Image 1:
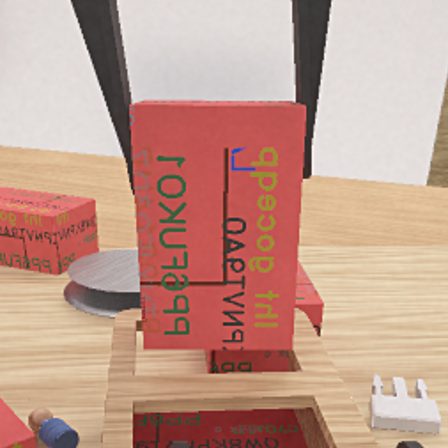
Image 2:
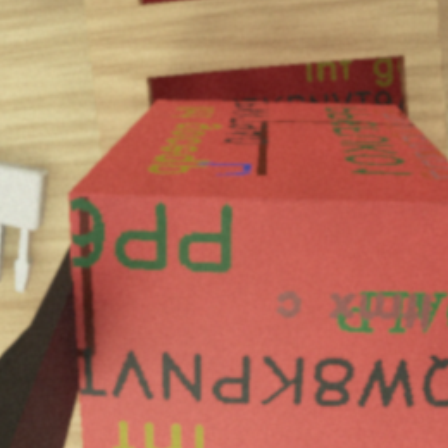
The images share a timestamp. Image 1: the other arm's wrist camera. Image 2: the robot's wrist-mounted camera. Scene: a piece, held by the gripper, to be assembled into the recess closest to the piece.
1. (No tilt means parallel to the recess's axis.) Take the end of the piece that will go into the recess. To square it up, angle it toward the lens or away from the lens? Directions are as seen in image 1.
Away from the lens
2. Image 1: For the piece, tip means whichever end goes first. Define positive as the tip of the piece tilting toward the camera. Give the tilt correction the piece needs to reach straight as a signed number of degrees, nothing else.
-4
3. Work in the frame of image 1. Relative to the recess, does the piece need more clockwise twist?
No.
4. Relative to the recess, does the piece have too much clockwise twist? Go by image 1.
Yes.
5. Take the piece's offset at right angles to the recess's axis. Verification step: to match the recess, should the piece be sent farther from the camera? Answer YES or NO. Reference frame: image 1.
NO
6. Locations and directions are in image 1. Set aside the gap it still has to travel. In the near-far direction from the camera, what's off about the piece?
It's too far from the camera.
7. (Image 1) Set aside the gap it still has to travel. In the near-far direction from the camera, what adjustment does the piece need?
Move it nearer the camera.
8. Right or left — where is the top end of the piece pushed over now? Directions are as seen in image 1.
It is pushed over to the left.
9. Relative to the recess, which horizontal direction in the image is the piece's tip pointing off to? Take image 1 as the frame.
Right
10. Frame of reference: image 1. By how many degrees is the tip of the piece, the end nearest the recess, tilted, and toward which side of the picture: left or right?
2° to the right
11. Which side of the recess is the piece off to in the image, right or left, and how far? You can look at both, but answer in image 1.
Right, 2.0 mm
